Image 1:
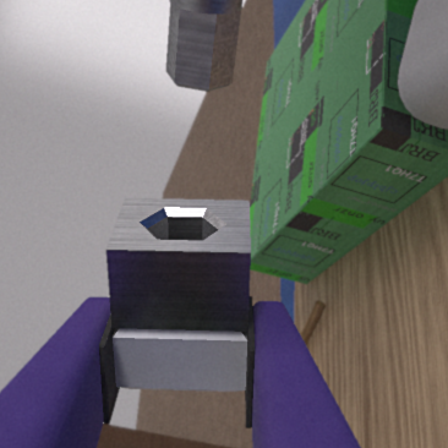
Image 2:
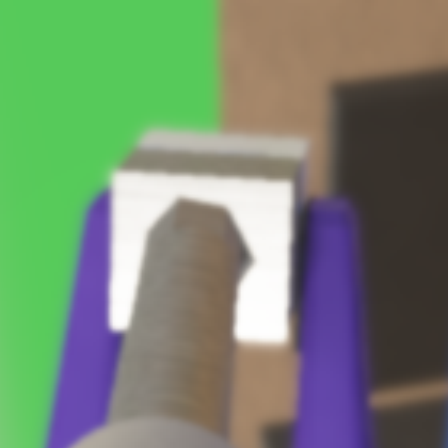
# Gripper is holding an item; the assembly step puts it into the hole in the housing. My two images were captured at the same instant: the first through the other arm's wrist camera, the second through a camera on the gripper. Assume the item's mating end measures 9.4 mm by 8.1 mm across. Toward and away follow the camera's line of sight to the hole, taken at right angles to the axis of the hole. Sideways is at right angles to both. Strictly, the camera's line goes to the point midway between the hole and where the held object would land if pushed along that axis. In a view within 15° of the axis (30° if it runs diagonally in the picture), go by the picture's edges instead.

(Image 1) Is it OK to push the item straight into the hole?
Not yet. Swing the item's tail end 5° left and 5° away from the camera, pivoting on its tip. Turn it 11° counterclockwise, as seen from its tail end. Move the item 2.3 mm left and 6.8 mm towards the camera. Then guide it straight in.
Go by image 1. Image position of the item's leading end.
(198, 81)
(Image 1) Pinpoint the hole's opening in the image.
(182, 223)
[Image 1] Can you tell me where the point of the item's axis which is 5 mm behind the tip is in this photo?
(201, 43)
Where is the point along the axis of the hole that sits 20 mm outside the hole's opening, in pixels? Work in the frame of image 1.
(180, 78)
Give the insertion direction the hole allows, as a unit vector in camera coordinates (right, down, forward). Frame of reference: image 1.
[-0.01, 0.87, 0.50]
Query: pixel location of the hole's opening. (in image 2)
(199, 257)
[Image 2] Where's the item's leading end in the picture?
(194, 238)
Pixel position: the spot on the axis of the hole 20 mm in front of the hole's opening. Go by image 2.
(170, 311)
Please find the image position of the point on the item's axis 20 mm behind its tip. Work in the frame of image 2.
(183, 318)
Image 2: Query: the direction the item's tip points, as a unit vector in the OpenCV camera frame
[0.02, -0.47, 0.88]
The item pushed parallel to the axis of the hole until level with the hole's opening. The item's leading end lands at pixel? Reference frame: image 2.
(219, 194)
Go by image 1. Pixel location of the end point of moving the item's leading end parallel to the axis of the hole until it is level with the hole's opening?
(198, 203)
